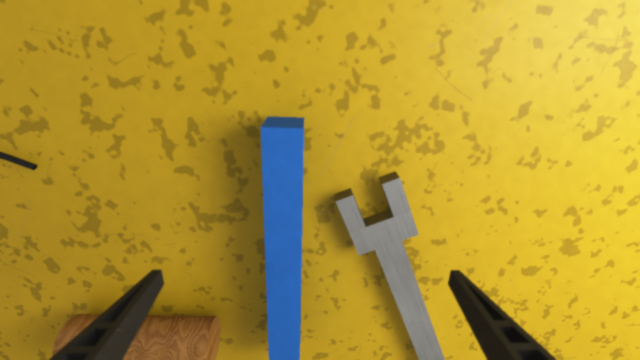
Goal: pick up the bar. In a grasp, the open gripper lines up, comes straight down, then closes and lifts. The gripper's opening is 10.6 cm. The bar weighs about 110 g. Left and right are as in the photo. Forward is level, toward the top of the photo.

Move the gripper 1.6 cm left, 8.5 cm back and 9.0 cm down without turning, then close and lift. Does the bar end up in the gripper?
Yes.
